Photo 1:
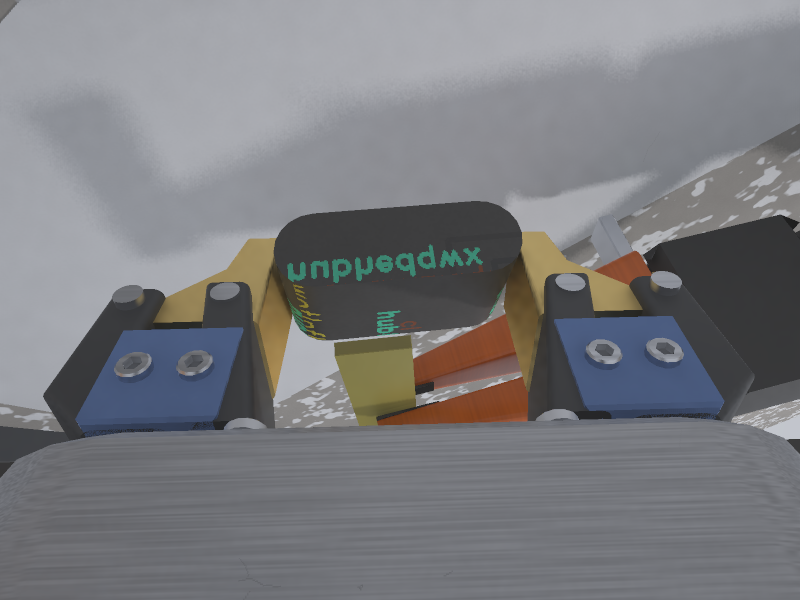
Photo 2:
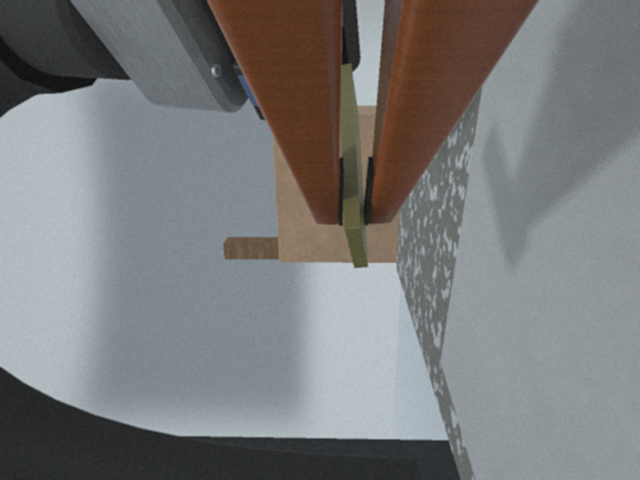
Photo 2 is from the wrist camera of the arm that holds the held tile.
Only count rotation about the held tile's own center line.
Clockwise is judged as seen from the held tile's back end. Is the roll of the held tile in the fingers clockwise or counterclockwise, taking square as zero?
Counterclockwise

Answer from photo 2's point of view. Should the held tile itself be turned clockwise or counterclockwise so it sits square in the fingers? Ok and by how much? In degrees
Clockwise, 9°

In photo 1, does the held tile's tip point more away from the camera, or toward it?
Toward
